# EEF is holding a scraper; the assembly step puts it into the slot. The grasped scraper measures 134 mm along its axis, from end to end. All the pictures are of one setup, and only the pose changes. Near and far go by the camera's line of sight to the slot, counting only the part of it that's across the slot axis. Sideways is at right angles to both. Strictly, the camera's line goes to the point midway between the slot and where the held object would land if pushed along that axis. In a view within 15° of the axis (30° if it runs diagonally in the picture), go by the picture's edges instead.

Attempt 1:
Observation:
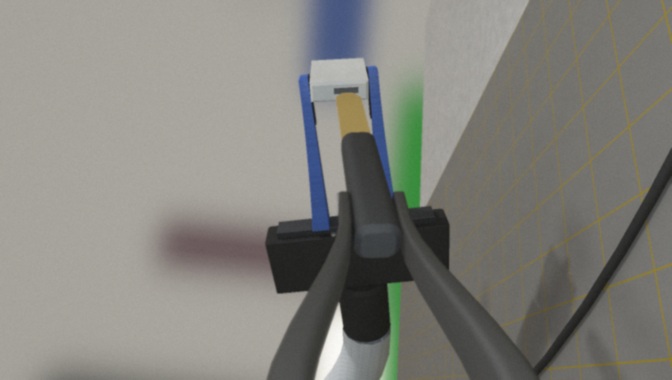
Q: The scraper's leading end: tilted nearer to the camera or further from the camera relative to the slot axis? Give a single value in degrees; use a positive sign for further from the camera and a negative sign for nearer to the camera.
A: 0
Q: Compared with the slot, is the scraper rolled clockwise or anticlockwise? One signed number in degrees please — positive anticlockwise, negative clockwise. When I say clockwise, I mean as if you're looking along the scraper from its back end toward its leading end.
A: -3
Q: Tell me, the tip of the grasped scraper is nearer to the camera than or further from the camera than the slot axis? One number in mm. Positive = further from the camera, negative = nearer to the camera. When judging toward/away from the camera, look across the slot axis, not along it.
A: -6.3
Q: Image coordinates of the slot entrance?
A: [346, 90]
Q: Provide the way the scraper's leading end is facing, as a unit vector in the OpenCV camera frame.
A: [-0.04, -0.55, 0.83]

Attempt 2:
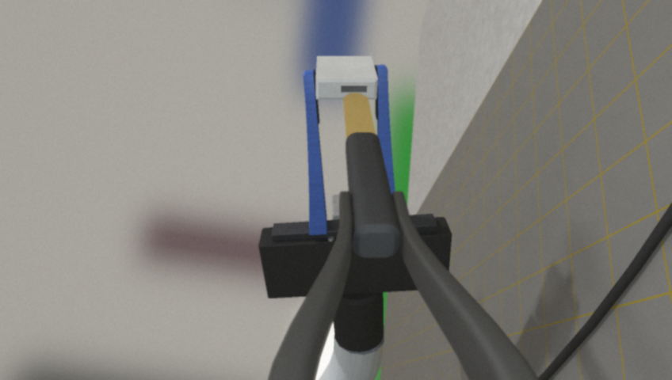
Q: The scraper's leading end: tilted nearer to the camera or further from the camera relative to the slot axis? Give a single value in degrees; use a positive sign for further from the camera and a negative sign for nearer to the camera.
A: 0
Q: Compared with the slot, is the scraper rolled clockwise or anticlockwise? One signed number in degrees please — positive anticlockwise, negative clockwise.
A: 0
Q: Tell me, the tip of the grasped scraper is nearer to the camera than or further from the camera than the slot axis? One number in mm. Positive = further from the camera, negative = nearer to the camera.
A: 0.0
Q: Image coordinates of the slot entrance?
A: [354, 89]
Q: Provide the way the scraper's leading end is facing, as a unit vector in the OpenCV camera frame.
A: [0.00, -0.55, 0.83]

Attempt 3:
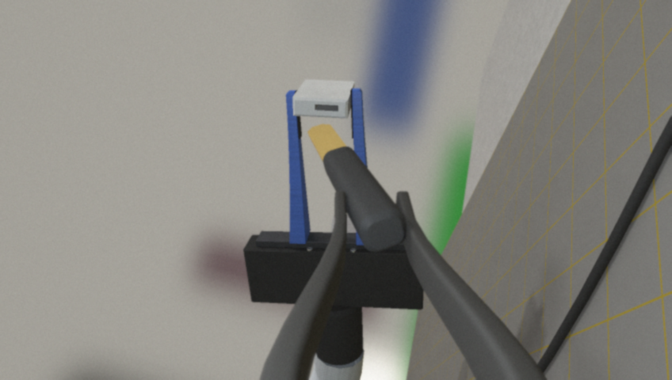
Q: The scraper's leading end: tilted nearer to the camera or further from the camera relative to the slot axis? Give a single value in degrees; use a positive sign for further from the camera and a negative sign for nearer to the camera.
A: 13
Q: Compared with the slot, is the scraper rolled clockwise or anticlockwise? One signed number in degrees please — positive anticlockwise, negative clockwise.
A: 15
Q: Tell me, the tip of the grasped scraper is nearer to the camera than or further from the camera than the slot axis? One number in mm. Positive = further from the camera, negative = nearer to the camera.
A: 1.9
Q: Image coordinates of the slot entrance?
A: [326, 107]
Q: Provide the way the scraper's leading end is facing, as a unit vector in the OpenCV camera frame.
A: [-0.18, -0.39, 0.90]

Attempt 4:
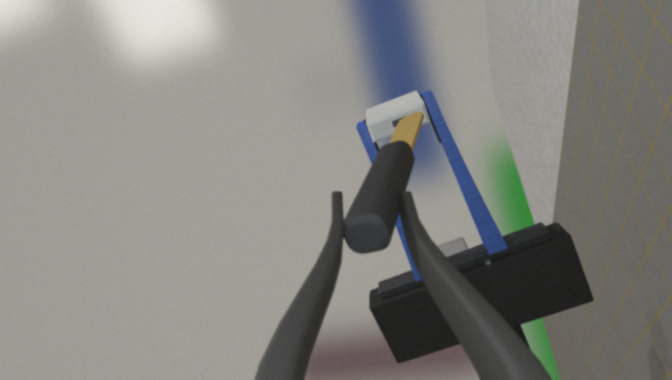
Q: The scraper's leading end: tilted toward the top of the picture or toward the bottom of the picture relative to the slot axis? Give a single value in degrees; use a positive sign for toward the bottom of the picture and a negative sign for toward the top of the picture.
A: -6
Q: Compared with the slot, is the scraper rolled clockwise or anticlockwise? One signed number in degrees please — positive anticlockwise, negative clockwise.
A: 1
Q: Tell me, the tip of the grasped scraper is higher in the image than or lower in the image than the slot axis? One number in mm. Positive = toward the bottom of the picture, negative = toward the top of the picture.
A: -5.2
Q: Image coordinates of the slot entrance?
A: [404, 120]
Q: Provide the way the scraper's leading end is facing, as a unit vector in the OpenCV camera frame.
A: [0.28, -0.45, 0.85]

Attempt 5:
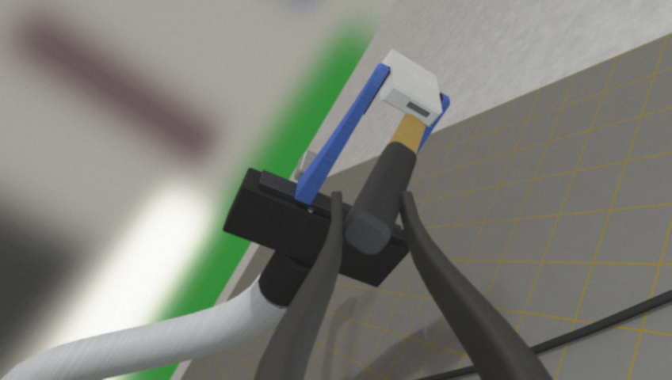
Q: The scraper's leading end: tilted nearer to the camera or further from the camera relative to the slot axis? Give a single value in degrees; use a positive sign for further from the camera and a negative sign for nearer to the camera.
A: 18
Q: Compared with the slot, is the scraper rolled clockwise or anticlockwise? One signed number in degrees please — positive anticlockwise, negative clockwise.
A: 4
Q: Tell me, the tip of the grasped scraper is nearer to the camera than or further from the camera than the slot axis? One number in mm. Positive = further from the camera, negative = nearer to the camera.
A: -2.6
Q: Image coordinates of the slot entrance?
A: [418, 109]
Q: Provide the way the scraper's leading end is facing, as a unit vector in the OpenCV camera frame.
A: [0.29, -0.43, 0.85]

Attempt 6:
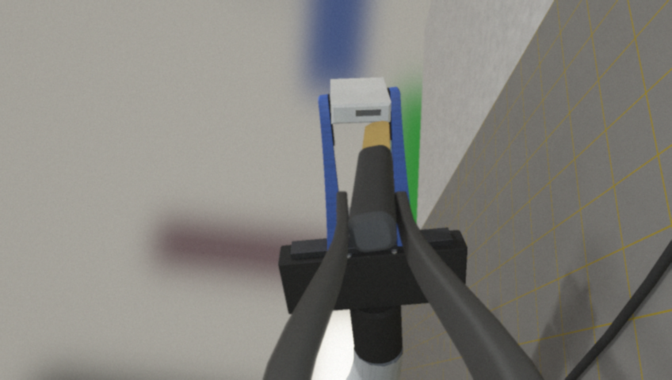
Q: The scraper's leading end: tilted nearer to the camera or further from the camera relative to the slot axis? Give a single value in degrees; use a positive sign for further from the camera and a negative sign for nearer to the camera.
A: 10
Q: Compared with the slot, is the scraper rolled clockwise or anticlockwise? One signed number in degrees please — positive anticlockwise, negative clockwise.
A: 12
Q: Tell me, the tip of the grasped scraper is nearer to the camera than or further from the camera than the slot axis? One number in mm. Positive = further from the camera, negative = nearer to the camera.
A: 3.1
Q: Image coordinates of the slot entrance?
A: [368, 113]
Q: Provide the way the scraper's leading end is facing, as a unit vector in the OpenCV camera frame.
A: [0.11, -0.41, 0.90]

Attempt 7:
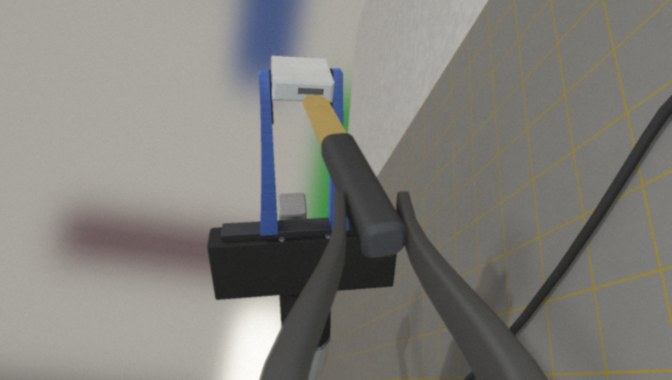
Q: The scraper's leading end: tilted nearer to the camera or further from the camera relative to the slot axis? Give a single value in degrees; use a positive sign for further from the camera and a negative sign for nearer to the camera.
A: 0
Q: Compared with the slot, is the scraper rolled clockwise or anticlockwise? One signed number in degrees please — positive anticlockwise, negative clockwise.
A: 5
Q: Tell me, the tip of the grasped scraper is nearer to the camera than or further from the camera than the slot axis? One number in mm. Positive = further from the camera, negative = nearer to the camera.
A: -1.6
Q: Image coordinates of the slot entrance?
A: [310, 91]
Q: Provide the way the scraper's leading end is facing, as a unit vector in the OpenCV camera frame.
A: [-0.20, -0.54, 0.82]

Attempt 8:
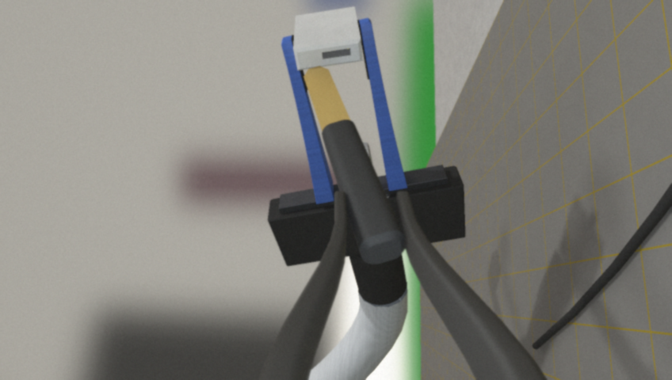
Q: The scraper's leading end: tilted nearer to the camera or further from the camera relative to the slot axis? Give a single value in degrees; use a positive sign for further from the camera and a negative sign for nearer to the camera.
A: 1
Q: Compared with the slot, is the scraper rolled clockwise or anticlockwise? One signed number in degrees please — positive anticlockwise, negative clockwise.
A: 3
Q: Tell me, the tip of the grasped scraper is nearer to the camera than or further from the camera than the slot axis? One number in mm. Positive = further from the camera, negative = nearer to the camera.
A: 7.2
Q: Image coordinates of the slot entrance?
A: [336, 54]
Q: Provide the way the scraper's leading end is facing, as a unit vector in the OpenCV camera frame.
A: [-0.19, -0.66, 0.73]
